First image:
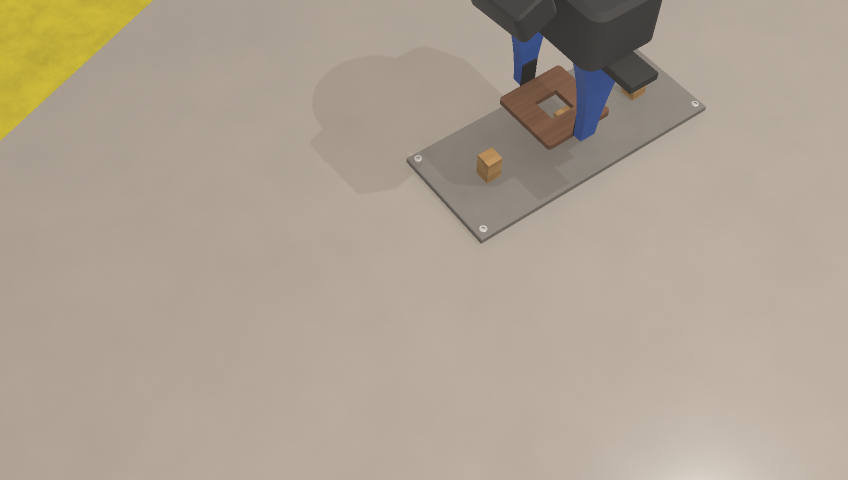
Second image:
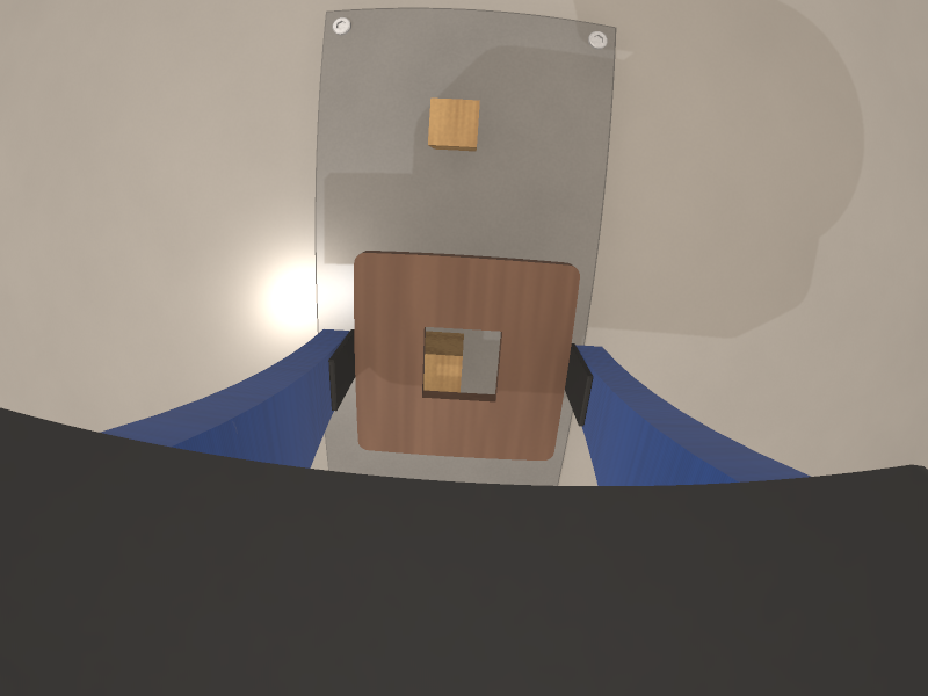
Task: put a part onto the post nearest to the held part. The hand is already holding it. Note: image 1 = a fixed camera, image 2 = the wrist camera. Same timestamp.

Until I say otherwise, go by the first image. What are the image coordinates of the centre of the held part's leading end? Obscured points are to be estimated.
(553, 108)
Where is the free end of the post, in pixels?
(566, 114)
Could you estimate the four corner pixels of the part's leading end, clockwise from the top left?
(498, 102), (558, 68), (609, 114), (548, 151)
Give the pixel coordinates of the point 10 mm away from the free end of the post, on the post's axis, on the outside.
(568, 103)
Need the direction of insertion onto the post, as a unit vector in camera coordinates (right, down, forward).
[-0.01, 0.58, 0.82]
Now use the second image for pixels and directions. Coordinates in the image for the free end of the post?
(439, 375)
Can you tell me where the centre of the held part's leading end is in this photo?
(461, 359)
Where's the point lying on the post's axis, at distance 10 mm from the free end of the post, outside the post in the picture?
(437, 392)
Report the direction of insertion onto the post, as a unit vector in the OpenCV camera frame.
[0.02, -0.36, 0.93]
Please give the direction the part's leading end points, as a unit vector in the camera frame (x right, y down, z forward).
[0.01, -0.34, 0.94]
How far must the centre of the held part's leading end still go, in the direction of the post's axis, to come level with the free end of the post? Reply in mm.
4.4 mm
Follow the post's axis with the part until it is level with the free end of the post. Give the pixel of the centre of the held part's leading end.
(461, 352)
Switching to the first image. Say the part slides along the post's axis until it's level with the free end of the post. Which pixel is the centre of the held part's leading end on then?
(553, 113)
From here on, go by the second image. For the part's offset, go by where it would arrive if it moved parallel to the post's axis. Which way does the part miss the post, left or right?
right
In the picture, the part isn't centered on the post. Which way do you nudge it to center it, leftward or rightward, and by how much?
Leftward, 5.0 mm
